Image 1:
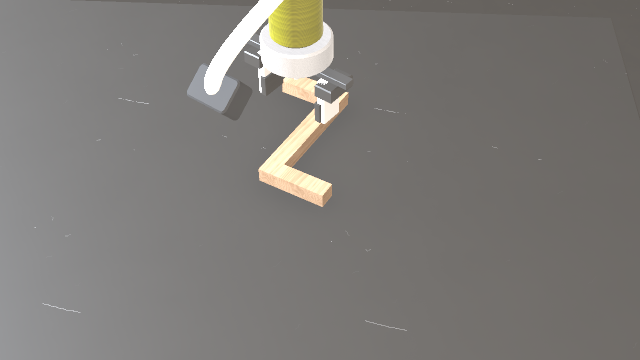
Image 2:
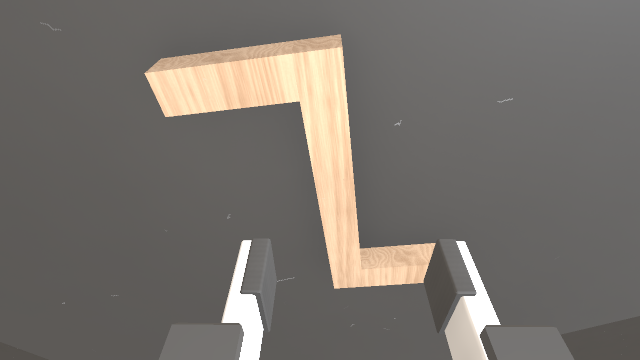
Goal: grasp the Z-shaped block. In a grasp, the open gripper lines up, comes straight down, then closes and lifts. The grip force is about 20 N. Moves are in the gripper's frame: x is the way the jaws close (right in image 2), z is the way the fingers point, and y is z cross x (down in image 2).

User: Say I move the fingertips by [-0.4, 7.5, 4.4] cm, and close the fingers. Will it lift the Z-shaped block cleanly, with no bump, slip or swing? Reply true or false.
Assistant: false

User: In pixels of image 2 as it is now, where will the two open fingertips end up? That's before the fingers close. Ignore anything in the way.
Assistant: [287, 277] and [379, 278]

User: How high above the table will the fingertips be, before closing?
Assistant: 0.6 cm

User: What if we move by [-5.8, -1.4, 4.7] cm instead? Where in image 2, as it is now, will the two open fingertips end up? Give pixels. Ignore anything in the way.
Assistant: [155, 156] and [280, 156]

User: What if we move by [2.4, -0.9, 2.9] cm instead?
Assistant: [337, 190] and [474, 190]

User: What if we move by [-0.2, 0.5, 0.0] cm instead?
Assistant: [271, 268] and [421, 269]

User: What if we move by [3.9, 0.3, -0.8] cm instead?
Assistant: [382, 285] and [544, 286]

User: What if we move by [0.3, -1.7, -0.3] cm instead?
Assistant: [277, 236] and [452, 237]

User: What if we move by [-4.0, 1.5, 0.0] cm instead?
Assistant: [177, 283] and [320, 283]
